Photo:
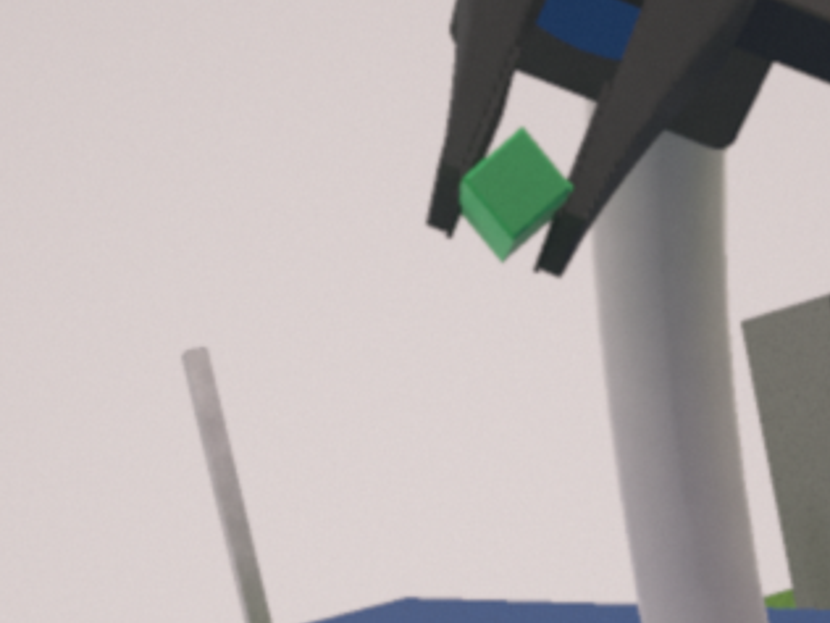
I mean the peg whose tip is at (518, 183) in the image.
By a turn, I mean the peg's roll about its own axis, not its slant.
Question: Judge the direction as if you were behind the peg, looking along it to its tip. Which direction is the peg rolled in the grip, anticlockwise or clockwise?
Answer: Anticlockwise
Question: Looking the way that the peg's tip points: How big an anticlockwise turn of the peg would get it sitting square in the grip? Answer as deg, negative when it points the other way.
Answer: -28.2
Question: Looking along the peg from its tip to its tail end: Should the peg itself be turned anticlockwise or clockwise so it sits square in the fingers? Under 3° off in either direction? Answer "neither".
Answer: Anticlockwise
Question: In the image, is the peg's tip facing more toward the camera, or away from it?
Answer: Toward
